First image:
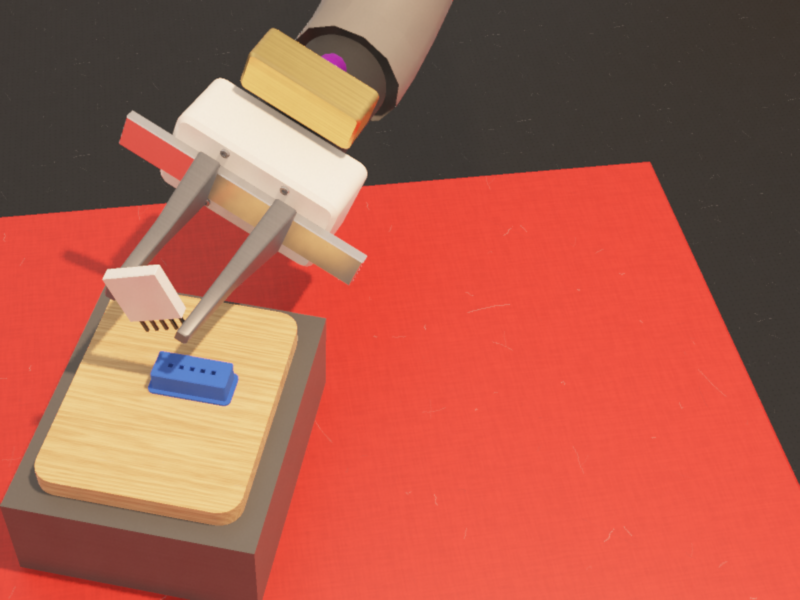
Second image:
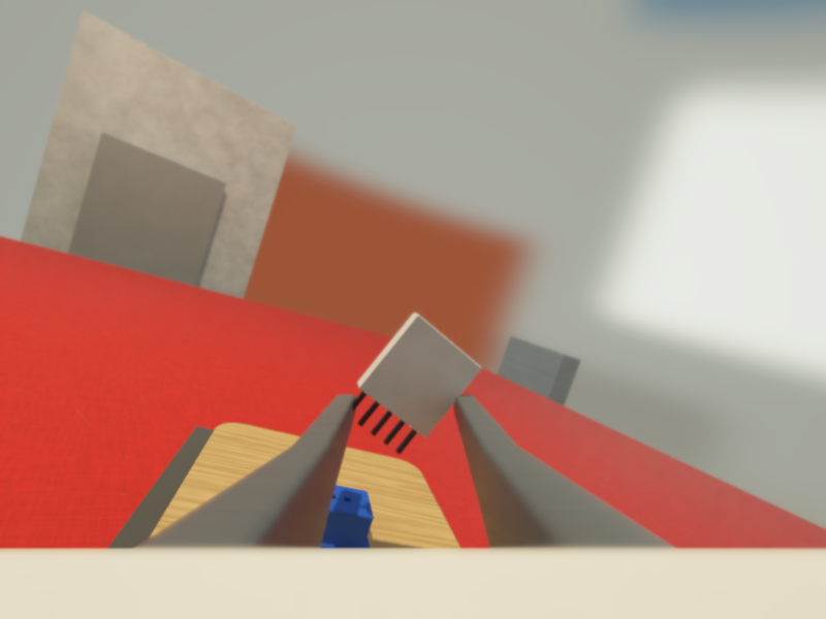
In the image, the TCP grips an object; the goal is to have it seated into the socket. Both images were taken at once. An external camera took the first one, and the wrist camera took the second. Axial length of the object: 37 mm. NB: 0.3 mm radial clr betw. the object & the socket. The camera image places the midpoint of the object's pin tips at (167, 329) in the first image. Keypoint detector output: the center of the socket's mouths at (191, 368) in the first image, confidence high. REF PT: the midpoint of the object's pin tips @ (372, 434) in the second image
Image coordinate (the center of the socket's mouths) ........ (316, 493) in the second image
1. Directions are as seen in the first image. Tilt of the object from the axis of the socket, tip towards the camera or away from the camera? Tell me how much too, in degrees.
towards, 8°

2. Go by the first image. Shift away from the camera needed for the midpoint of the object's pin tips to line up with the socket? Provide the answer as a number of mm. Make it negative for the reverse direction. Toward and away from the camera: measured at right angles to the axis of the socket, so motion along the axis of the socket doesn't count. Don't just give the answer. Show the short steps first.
The first image: tip at (167, 329), socket at (191, 368)
The second image: tip at (372, 434), socket at (316, 493)
Let g be the gap along the axis, d the offset away from the first image's camera, and s the offset to the right in the first image
s ≈ -8.8 mm
In the first image it looks 19.1 mm out along the axis: 0.64 g + 0.77 d + 0.01 s = 19.1
In the second image it looks 20.0 mm out along the axis: 0.88 g - 0.4 d - 0.26 s = 20.0
Solving: g = 22.8 mm, d = 5.9 mm
Answer: -5.9

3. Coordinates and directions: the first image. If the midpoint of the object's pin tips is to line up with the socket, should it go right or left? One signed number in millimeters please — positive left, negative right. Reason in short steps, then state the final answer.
Tip at (167, 329), socket at (191, 368)
Gap along the axis ≈ 22.9 mm
Pushed straight in, it lands at (171, 361)
Its miss has a component of 19.2 px left
Scale that way ≈ 2.19 px/mm
Offset = 19.2 / 2.19 = 8.8 mm
Answer: -8.8

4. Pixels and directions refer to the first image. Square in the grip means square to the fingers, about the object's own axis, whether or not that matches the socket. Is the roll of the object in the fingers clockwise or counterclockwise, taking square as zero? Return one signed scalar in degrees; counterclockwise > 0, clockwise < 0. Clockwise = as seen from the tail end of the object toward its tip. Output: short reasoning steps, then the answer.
Across its tip, its midline runs from (146, 330) to (188, 327)
Square in the fingers, that would run from (149, 326) to (185, 332)
So it's rolled about 15° counterclockwise
Answer: 15

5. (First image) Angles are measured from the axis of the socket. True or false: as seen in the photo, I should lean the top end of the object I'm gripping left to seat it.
False

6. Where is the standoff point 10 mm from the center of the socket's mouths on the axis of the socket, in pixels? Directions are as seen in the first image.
(190, 354)

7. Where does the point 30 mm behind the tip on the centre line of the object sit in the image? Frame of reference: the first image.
(137, 282)

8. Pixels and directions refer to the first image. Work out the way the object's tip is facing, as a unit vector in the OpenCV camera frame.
[0.31, 0.69, 0.66]

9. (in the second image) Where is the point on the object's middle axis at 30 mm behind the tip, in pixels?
(434, 357)

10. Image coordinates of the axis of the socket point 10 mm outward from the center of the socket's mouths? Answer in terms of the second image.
(326, 462)

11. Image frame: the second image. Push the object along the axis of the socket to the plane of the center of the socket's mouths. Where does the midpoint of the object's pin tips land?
(349, 502)
